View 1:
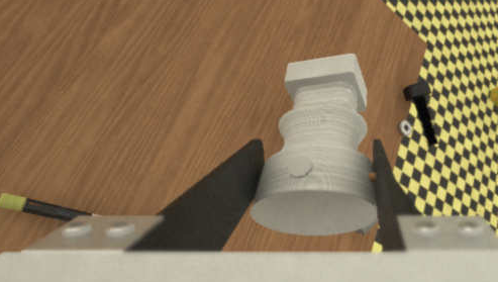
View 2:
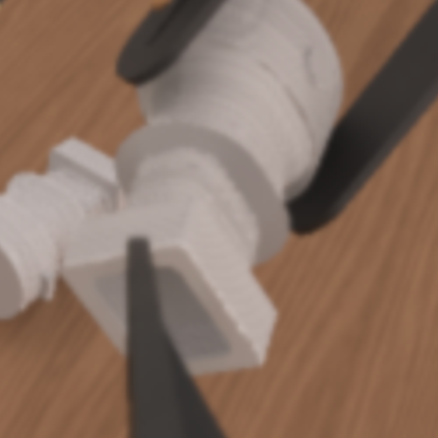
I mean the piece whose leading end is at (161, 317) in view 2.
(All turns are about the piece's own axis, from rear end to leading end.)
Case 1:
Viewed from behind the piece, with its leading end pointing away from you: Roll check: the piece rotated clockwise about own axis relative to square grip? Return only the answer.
no

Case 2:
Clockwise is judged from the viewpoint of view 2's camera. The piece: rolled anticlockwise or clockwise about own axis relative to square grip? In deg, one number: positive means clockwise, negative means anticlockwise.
14

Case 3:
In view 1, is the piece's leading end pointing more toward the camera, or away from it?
away
